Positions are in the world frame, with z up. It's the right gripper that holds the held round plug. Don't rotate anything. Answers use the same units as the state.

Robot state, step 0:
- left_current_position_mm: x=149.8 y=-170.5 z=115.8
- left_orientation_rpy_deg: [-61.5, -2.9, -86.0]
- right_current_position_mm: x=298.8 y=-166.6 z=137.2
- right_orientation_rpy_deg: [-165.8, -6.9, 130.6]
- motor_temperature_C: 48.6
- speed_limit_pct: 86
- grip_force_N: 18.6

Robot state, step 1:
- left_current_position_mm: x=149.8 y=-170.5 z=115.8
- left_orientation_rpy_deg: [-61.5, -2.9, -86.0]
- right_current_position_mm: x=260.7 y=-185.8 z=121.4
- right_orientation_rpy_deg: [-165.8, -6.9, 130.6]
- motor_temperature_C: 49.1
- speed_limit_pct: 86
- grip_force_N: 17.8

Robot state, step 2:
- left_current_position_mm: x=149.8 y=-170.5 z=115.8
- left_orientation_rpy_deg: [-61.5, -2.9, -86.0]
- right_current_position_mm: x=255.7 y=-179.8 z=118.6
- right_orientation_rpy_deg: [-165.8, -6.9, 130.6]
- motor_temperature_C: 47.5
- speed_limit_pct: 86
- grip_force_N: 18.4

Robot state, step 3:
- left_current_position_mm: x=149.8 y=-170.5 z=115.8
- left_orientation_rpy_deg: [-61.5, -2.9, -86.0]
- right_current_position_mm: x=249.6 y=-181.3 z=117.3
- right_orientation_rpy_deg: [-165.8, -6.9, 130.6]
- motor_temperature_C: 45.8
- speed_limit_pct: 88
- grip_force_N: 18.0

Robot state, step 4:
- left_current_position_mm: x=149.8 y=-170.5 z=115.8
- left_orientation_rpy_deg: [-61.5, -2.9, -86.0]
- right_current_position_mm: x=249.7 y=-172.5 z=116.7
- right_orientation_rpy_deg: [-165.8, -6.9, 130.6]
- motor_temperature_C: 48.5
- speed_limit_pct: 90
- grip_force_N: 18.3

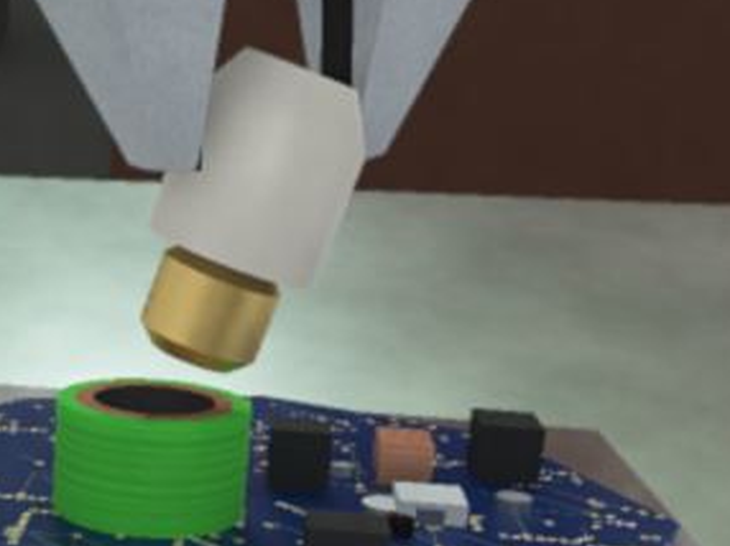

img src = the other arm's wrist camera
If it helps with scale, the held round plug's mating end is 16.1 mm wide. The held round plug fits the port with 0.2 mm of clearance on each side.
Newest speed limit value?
90%
